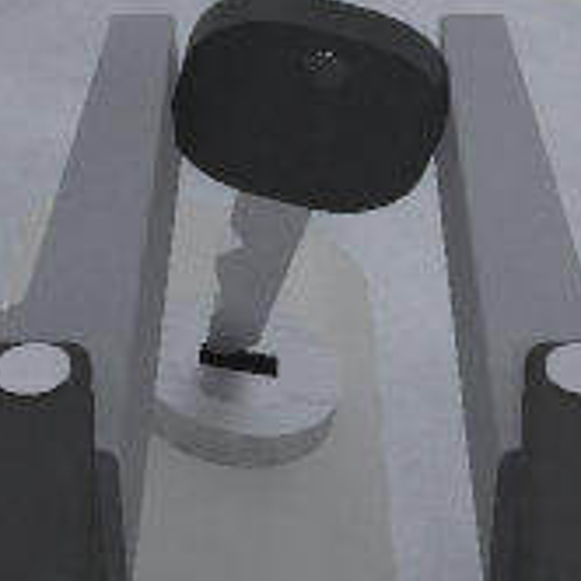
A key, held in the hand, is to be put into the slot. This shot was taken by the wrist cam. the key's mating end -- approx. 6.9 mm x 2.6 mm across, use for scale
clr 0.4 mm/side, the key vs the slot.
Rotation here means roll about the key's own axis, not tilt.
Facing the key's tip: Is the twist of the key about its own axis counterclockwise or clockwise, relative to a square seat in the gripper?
counterclockwise
